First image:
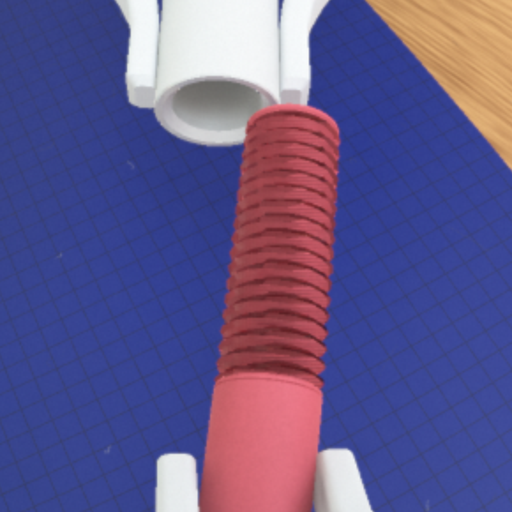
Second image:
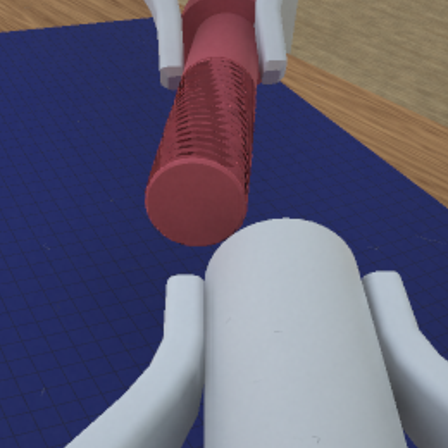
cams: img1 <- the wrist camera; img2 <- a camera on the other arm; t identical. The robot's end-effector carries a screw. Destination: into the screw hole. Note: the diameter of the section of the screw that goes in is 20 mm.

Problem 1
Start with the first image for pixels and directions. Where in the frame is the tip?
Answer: (292, 128)
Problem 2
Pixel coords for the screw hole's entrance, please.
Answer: (217, 113)
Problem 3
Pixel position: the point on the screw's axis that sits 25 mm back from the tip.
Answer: (283, 237)
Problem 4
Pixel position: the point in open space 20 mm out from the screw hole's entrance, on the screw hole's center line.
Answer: (215, 190)
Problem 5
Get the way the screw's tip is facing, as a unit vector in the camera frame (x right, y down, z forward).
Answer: [0.14, -0.86, 0.49]
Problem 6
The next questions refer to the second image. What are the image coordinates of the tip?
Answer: (194, 205)
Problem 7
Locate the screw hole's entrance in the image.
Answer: (281, 282)
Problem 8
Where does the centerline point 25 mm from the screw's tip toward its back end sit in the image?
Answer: (206, 148)
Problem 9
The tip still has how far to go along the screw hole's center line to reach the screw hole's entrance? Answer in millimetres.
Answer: 10.7 mm
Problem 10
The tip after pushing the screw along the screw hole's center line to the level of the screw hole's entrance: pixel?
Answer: (194, 235)
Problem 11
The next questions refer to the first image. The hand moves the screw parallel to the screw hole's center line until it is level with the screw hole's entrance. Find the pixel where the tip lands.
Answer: (291, 87)
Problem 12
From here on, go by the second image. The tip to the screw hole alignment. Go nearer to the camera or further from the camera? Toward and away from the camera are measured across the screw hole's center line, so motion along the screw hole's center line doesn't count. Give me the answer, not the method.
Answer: Further
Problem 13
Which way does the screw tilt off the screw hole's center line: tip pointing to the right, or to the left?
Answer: Left
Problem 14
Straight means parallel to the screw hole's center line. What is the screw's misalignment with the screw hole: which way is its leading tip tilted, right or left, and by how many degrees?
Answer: Left, 5.1 degrees
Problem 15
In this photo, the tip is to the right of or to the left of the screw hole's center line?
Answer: Left
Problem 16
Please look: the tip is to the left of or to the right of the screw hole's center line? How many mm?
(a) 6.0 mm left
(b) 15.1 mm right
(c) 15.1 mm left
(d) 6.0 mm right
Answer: c
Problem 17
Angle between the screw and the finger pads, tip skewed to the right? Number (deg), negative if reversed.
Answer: -8.6
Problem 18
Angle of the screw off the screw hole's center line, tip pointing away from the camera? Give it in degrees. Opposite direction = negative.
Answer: -0.8
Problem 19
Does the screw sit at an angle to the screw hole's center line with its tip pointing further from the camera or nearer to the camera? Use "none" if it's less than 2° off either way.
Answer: none
